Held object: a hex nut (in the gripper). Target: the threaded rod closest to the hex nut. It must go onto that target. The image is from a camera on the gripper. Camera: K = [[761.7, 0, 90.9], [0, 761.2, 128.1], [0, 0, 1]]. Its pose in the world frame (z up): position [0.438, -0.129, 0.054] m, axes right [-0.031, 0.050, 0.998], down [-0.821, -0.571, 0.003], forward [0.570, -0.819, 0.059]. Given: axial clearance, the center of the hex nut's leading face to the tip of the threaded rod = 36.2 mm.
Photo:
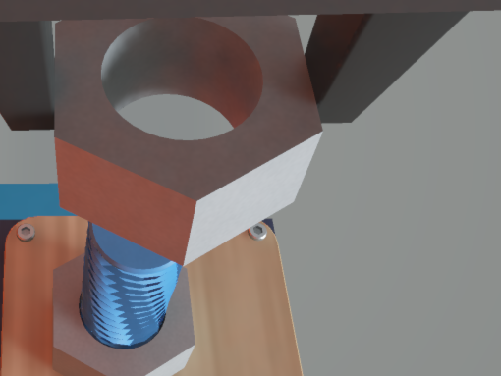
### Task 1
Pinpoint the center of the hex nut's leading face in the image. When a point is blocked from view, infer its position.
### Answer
[171, 149]

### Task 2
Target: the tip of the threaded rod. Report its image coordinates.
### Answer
[140, 224]

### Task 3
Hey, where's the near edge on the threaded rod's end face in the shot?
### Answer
[130, 267]

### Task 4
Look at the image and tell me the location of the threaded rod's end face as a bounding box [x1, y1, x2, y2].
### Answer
[92, 183, 188, 268]

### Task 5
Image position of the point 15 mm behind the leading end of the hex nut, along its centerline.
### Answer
[180, 84]

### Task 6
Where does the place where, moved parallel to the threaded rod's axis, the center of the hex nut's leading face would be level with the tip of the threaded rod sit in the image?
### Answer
[144, 258]

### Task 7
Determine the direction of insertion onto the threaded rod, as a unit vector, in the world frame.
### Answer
[0.00, -1.00, 0.00]

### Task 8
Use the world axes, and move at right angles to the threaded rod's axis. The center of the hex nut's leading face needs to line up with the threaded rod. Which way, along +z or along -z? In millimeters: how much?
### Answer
0 mm

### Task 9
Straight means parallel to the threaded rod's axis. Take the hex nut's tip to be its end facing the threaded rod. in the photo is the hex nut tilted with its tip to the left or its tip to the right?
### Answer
right

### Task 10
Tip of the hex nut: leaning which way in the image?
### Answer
Right

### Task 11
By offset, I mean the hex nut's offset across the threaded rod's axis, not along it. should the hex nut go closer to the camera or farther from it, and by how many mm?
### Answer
farther from the camera, 7 mm

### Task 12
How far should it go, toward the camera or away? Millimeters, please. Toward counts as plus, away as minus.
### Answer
-7 mm

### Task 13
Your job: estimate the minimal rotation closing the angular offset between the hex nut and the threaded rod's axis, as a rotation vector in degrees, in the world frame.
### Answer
[3, 0, 1]

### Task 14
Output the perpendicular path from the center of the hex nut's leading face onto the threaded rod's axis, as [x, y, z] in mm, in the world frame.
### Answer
[6.8, 0.0, -0.2]

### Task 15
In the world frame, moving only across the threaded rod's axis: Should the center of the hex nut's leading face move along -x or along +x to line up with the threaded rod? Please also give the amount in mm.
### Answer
+x, 7 mm
